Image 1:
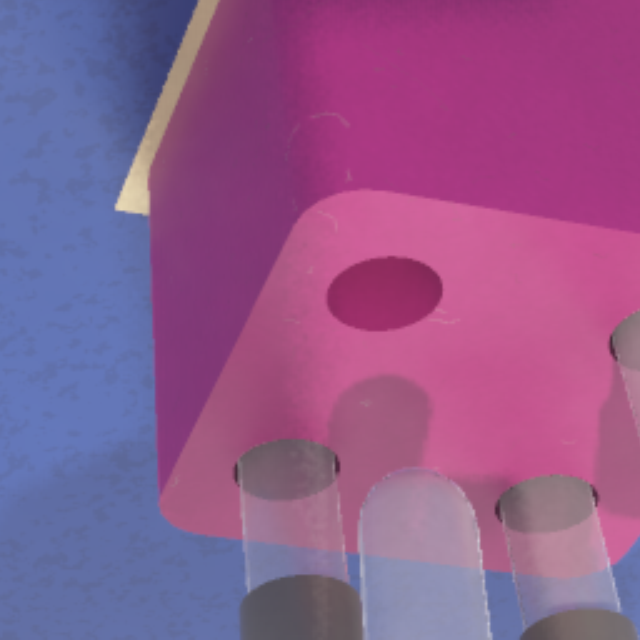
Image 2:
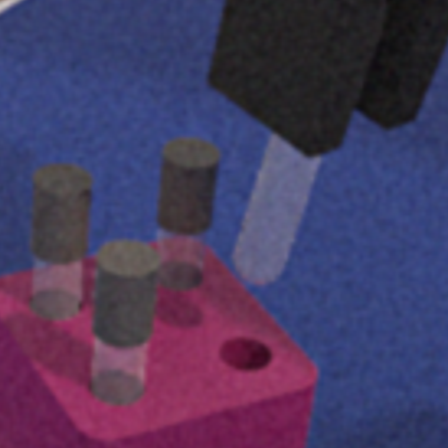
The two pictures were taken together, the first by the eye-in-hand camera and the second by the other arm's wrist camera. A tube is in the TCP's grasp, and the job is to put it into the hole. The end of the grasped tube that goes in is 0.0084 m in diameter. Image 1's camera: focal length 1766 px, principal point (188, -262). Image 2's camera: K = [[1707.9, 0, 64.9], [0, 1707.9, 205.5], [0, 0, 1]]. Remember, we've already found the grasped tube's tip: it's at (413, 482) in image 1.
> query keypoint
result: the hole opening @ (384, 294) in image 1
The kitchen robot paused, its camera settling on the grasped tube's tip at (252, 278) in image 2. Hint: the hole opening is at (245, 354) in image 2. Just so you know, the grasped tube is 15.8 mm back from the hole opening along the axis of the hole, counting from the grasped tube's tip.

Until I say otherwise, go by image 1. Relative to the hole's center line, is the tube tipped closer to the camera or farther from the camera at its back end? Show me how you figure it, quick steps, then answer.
If it were straight, the tube would be seen about 59° from end-on
It's seen about 51° from end-on
Its back end leans 59 - 51 = 8° closer to the camera, so its tip points farther from the camera
Answer: Closer
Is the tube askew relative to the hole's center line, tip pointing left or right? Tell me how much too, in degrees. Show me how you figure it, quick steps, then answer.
Tip at (413, 482)
10 mm back along its center line: (424, 607)
If it were straight, that would be at (435, 618)
The difference has a component of 9.3 px left
At about 14.8 px/mm, that's 9.3 / 14.8 = 0.6 mm
Its back end leans asin(0.6 / 10) = 3° that way, so its tip points right
Answer: 3 deg right
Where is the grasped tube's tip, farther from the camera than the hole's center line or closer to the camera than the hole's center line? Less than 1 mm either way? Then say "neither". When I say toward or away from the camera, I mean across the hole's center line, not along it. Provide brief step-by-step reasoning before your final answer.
Image 1: tip at (413, 482), hole at (384, 294)
Image 2: tip at (252, 278), hole at (245, 354)
Let g be the gap along the axis, d the offset away from image 1's camera, and s the offset to the right in image 1
s ≈ -0.1 mm
In image 1 it looks 13.0 mm out along the axis: 0.8 g + 0.6 d = 13.0
In image 2 it looks -0.5 mm across the axis (right is positive): -0.87 d - 0.49 s = -0.5
Solving: g = 15.8 mm, d = 0.6 mm
Answer: neither
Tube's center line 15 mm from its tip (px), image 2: (276, 206)
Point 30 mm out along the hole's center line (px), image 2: (265, 208)
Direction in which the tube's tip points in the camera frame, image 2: [-0.19, 0.80, 0.57]
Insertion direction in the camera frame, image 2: [-0.05, 0.83, 0.55]
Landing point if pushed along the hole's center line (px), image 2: (242, 352)
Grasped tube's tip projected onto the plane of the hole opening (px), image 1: (384, 299)
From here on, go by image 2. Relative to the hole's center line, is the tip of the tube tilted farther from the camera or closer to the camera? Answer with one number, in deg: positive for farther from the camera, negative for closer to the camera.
1
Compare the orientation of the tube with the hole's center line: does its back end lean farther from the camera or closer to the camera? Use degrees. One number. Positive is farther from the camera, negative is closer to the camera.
-1
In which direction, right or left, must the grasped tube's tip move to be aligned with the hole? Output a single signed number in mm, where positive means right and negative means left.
0.5
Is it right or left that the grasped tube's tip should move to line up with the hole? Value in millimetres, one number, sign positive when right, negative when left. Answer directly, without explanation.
0.5
